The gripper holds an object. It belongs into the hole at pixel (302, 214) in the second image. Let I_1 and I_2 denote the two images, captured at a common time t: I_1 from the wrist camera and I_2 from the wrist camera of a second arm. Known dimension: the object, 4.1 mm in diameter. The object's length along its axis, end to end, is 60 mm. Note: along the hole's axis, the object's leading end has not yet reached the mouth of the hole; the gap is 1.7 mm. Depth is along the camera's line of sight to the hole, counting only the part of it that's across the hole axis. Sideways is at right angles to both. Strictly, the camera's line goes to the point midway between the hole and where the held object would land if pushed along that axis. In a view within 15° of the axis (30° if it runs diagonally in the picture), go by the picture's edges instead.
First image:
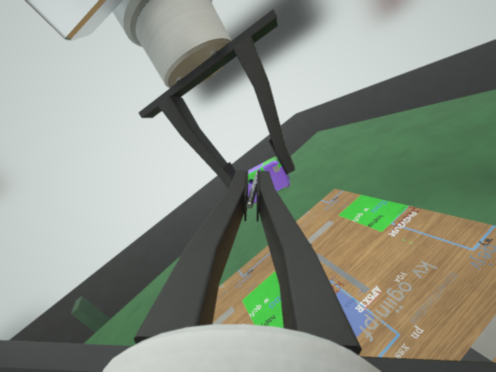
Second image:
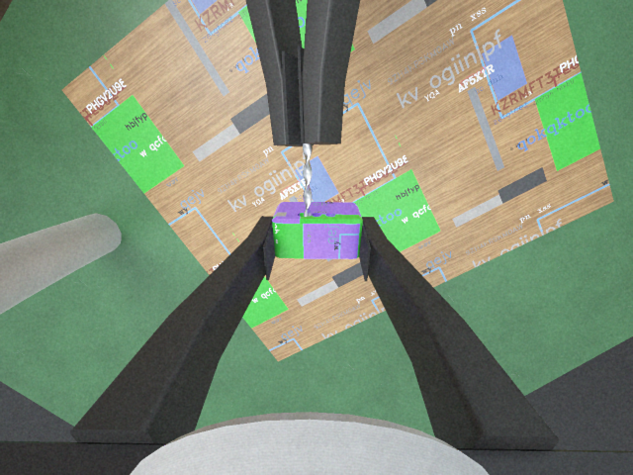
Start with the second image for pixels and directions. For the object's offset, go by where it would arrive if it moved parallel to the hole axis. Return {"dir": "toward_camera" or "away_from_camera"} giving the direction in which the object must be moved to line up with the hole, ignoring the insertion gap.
{"dir": "away_from_camera"}

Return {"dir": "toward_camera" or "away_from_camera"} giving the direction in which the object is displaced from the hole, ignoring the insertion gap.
{"dir": "toward_camera"}

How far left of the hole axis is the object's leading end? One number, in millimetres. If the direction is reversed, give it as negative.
-2

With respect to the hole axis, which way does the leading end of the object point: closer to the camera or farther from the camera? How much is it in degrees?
Closer, 5.0 deg

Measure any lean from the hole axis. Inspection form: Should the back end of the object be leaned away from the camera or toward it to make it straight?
The back end should be leaned 5.0° toward the camera.
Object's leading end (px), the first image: (259, 170)
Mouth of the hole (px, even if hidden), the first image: (265, 174)
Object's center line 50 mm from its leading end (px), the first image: (251, 198)
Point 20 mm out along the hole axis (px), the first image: (262, 181)
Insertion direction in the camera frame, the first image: [0.18, -0.31, 0.93]
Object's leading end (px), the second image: (307, 215)
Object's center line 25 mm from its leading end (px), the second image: (307, 158)
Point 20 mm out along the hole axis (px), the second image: (301, 172)
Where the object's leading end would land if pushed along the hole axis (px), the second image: (307, 219)
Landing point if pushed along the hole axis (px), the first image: (259, 170)

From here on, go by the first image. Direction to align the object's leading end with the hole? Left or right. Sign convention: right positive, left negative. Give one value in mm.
6

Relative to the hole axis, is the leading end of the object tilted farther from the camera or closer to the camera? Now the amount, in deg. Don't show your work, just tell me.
Closer, 3.5 deg

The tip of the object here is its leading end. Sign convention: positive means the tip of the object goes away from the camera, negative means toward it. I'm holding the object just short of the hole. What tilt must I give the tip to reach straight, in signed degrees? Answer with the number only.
3.5
